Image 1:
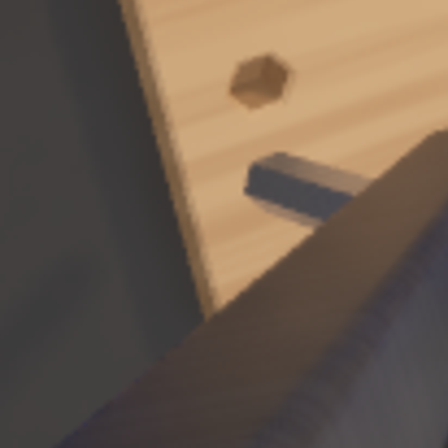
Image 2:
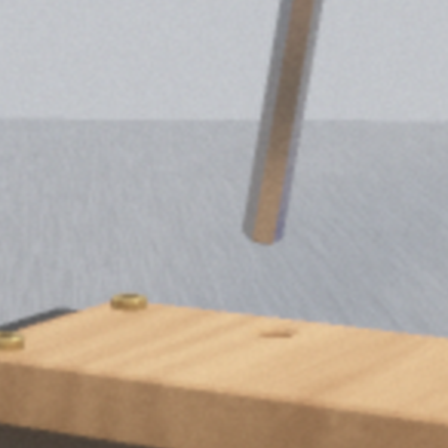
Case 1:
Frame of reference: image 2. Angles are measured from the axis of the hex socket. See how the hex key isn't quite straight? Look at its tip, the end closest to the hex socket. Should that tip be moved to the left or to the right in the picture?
Right
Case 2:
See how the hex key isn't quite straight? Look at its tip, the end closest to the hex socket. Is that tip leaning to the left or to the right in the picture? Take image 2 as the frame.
Left
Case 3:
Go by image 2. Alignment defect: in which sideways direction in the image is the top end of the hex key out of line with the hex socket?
Right
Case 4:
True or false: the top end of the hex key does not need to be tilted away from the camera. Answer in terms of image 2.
False
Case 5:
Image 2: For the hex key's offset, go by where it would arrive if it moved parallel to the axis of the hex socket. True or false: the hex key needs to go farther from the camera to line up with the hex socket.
False
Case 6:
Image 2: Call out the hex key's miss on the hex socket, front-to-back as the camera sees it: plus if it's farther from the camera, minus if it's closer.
+5.7 mm
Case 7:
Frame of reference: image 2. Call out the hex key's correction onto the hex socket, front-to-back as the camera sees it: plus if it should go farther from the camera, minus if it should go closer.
-5.7 mm
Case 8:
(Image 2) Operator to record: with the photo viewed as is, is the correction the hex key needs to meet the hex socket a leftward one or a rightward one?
Rightward
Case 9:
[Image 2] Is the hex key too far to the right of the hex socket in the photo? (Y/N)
N
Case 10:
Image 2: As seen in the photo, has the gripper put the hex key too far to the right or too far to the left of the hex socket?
It has put it too far to the left.
